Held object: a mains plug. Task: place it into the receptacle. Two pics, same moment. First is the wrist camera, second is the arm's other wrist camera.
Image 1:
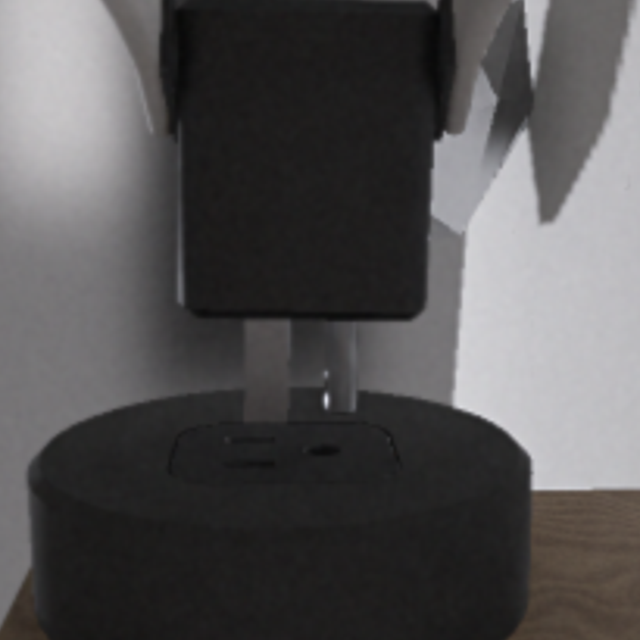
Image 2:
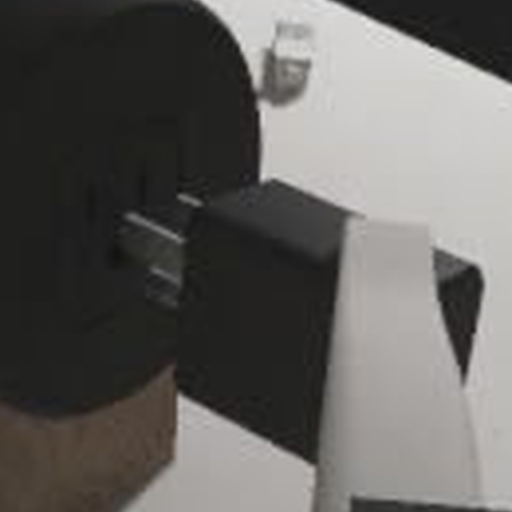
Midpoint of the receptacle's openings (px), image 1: [284, 450]
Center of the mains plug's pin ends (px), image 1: [301, 410]
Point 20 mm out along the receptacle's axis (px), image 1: [282, 320]
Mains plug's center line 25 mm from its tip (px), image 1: [304, 246]
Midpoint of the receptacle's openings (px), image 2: [119, 223]
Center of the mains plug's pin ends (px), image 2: [148, 248]
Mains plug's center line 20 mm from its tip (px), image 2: [237, 291]
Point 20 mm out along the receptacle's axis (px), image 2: [213, 259]
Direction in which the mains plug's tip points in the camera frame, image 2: [-0.84, -0.38, 0.40]
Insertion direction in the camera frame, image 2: [-0.87, -0.33, 0.36]
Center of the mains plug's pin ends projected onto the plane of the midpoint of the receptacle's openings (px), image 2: [120, 237]
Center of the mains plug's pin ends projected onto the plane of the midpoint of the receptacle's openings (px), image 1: [301, 449]
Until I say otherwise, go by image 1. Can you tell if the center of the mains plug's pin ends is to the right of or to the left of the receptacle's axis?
Right
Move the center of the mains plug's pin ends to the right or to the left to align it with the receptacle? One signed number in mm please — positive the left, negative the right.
2.7
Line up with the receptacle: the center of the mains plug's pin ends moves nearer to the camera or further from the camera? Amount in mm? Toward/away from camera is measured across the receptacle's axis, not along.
Nearer, 0.2 mm
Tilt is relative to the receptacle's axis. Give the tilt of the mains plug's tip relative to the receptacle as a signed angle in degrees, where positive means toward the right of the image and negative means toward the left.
-2°
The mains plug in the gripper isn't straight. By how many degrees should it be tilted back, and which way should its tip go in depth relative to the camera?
4°, tip toward the camera
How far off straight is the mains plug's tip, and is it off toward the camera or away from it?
4°, away from the camera
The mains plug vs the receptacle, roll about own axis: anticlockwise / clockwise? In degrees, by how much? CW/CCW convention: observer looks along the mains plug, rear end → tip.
Clockwise, 2°
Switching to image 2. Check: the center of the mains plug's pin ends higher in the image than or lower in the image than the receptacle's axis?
Lower
